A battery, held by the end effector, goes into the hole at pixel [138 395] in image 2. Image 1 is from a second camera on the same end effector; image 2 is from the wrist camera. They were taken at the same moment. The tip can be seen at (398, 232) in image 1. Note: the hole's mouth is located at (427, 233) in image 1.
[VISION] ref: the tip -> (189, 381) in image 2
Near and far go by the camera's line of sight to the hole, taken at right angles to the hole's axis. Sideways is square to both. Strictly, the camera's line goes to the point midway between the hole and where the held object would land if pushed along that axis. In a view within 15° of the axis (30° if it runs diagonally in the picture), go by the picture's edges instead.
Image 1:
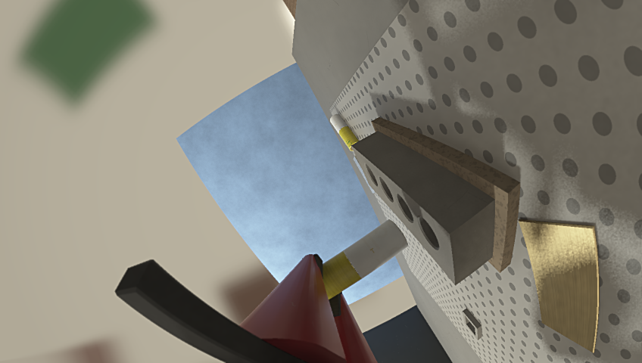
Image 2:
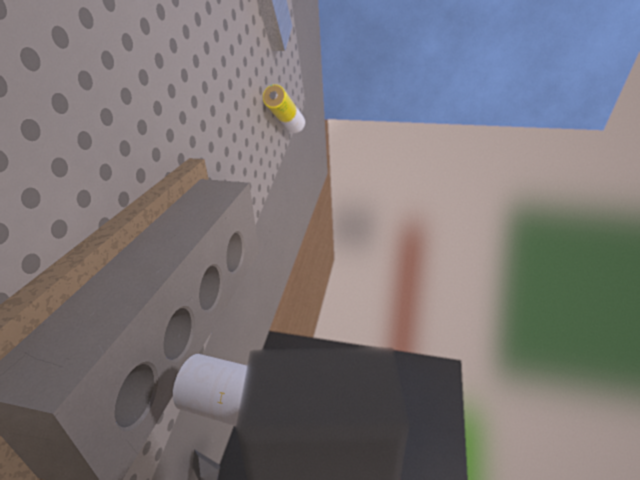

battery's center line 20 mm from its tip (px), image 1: (359, 260)
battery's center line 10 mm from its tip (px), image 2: (222, 389)
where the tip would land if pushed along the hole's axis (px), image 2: (156, 374)
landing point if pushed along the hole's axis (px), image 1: (417, 220)

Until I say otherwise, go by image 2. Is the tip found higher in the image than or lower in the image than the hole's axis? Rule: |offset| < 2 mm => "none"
higher

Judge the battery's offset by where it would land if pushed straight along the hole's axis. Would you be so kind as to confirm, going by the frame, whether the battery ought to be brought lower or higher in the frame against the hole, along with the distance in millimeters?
Lower, 5.7 mm

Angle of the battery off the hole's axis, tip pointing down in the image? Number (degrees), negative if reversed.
-3.7

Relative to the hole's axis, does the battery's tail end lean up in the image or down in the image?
down

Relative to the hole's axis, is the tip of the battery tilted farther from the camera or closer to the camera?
farther

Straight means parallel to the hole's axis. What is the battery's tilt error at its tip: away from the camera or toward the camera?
The tip is off by 4.6° away from the camera.

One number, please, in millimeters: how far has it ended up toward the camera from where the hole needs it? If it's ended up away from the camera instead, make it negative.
-5.3 mm
